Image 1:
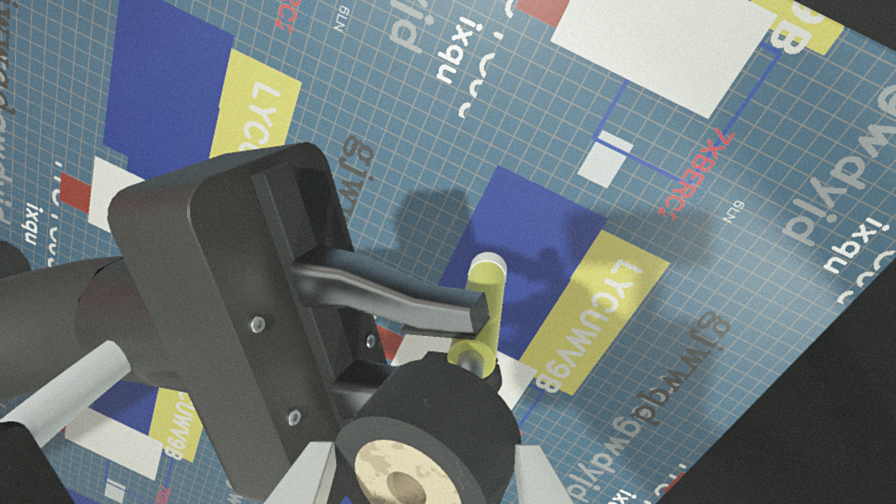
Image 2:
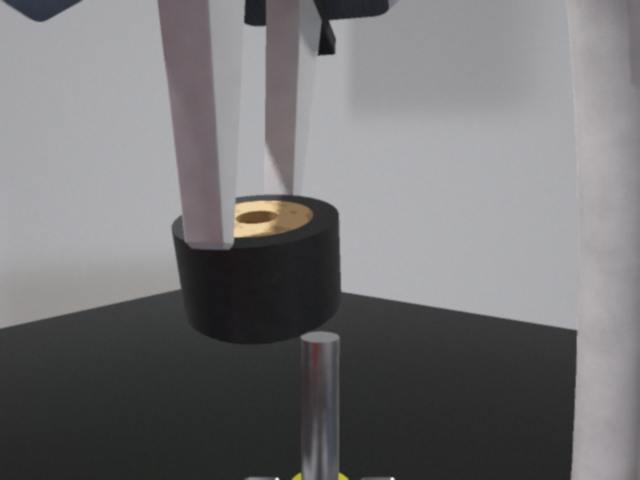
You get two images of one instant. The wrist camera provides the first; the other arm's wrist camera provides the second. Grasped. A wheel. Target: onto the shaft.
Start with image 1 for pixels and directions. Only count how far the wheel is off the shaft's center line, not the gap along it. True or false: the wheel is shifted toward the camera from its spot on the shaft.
True
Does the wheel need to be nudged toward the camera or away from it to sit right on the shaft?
Away from it
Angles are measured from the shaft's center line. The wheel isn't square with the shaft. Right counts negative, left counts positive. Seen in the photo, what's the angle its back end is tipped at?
15.8°
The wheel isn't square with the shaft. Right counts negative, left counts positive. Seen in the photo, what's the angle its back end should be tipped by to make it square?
-15.8°
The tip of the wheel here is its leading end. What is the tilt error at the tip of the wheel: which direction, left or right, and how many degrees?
Right, 15.8°
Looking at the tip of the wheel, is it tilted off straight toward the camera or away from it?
Toward
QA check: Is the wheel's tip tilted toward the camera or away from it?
The tip is tilted 3.4° toward the camera.
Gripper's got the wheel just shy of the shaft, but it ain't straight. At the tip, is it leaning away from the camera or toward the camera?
Toward
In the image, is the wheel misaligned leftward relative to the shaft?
Yes
